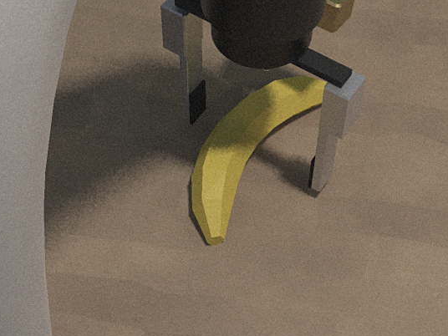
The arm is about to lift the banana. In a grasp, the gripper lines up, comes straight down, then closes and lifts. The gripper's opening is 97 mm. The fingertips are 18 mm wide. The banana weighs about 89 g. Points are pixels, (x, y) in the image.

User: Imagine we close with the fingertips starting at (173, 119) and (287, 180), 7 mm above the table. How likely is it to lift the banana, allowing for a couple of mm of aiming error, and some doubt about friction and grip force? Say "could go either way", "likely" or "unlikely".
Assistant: likely
